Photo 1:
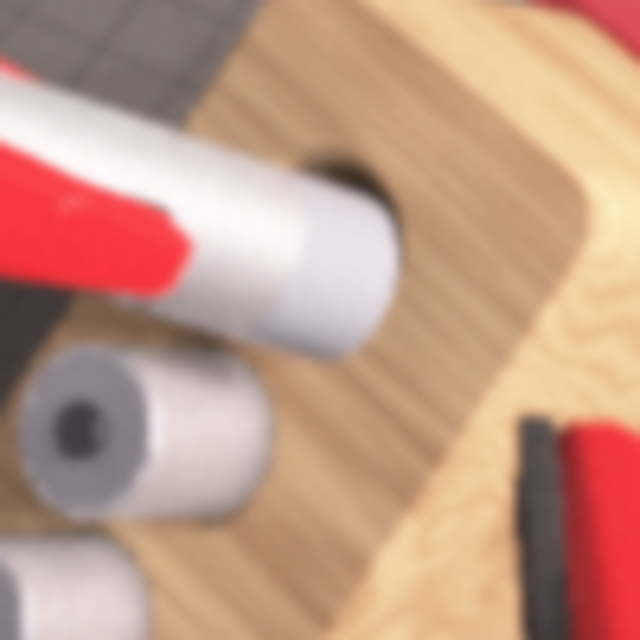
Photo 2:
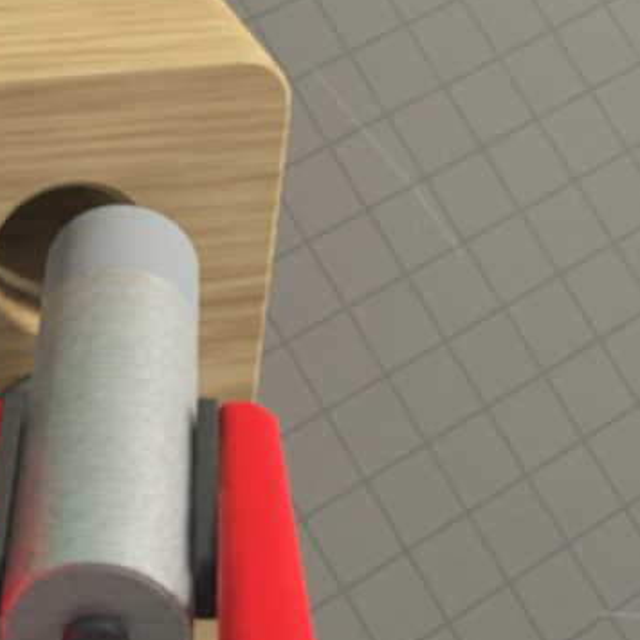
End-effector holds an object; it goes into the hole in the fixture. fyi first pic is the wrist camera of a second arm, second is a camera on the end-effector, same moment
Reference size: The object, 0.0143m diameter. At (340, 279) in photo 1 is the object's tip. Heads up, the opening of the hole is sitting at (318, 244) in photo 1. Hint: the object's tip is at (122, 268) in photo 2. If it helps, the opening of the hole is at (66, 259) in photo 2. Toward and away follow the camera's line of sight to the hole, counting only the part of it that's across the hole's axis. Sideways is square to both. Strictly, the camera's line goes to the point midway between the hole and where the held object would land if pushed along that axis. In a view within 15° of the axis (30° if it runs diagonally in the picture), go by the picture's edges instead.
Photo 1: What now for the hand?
Tilt the object's tail end 10° down in the image and 17° towards the camera, pivoting on its tip. Move the object 2.7 mm up in the image and 4.0 mm away from the camera. Then slide it straight in.
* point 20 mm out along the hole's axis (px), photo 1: (185, 231)
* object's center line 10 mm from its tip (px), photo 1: (251, 250)
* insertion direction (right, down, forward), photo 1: [0.54, 0.13, 0.83]
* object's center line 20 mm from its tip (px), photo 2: (113, 394)
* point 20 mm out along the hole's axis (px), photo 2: (131, 379)
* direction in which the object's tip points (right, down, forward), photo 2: [0.01, -0.47, 0.88]
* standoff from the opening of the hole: 2.3 mm
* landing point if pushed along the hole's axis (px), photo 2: (115, 255)
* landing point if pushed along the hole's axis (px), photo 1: (355, 281)

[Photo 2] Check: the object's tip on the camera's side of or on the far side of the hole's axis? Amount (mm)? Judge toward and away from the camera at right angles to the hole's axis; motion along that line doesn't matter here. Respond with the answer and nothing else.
2.5 mm to the far side

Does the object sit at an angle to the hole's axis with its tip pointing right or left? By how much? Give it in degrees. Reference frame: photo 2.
18° right

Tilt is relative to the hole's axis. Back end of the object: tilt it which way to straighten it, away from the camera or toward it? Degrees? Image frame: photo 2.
Away from the camera, 9°

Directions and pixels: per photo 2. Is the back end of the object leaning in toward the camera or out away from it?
toward
